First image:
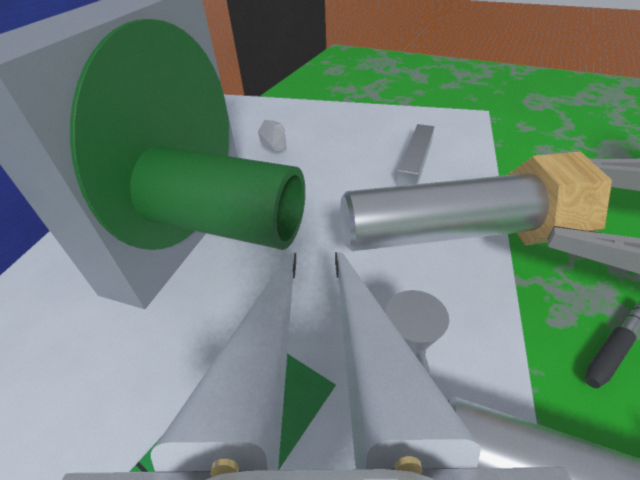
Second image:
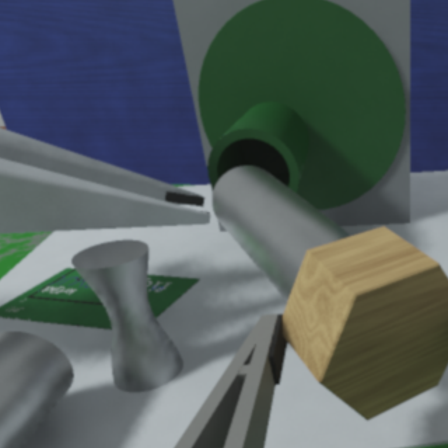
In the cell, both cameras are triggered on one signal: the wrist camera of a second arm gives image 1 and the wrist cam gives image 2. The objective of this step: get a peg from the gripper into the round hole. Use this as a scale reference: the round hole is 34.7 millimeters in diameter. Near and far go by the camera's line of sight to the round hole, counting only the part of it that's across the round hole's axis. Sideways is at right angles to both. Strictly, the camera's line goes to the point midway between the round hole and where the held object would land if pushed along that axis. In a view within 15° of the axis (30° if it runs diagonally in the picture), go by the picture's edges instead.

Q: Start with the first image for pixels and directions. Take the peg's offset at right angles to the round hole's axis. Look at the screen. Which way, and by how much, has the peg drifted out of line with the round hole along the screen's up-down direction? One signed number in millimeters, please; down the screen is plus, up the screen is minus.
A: +1.5 mm
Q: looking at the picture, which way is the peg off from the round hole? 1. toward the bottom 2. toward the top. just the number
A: 1
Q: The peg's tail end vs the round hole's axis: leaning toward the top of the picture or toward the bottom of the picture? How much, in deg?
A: 16.3° up
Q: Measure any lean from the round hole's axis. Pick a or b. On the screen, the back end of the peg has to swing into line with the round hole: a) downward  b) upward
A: a
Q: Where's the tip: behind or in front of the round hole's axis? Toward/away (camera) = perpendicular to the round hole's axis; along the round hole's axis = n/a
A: behind
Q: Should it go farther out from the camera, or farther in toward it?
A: Farther in toward the camera, 2.4 mm.
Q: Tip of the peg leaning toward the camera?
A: Yes
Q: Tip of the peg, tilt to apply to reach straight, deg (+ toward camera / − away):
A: -22.5°
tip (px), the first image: (345, 221)
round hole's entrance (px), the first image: (290, 208)
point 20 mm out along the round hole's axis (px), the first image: (327, 215)
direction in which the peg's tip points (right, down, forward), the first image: [-0.99, 0.11, -0.10]
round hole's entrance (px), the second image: (253, 174)
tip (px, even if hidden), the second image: (246, 199)
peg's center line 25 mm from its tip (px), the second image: (266, 217)
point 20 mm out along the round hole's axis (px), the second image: (246, 187)
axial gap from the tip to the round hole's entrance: 29.1 mm
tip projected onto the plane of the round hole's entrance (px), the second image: (256, 180)
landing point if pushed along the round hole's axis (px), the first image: (291, 211)
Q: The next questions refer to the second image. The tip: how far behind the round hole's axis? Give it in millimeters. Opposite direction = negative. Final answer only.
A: 1.8
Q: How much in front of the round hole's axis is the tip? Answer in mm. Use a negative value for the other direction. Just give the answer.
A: -1.8
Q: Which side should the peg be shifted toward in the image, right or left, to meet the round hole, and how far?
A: Left, 2.2 mm
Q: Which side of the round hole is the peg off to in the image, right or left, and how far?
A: Right, 2.2 mm
